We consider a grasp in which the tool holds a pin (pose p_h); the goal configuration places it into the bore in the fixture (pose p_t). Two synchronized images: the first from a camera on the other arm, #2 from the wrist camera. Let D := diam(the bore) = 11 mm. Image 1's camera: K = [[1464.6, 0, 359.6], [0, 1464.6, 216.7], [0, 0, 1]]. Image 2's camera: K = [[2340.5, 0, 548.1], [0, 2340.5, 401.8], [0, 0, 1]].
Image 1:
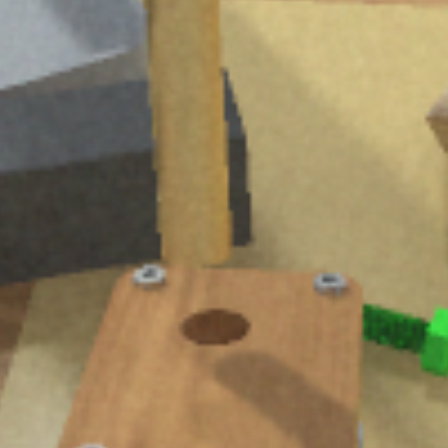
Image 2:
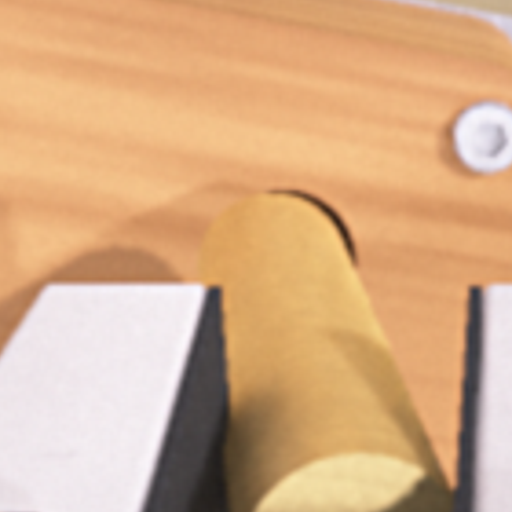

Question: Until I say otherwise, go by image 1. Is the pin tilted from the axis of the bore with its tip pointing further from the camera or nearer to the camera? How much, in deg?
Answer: 5° nearer
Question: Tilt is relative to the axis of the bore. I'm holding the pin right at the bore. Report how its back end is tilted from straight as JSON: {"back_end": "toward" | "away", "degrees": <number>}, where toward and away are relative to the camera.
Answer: {"back_end": "away", "degrees": 5}
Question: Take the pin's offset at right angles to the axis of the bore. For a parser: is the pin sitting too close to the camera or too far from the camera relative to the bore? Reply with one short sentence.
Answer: It is too close to the camera.
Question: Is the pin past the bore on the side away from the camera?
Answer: No
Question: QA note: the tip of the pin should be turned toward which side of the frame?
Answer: Left
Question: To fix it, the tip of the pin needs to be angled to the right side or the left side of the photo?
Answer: It needs to be angled to the left side.
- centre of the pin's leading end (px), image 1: (196, 253)
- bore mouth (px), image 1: (215, 327)
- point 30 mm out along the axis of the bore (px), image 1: (210, 153)
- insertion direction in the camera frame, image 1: [-0.02, 0.89, 0.45]
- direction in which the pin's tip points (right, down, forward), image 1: [0.01, 0.93, 0.38]
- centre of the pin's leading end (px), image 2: (272, 266)
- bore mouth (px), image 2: (285, 259)
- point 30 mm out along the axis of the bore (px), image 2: (275, 360)
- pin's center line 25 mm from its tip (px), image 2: (295, 347)
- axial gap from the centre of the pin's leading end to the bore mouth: 13.6 mm
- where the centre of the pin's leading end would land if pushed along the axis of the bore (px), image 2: (277, 226)
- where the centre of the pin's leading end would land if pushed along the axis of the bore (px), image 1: (199, 330)
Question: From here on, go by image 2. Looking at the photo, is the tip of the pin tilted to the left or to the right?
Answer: To the left.
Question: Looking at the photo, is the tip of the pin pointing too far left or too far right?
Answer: It's pointing too far left.
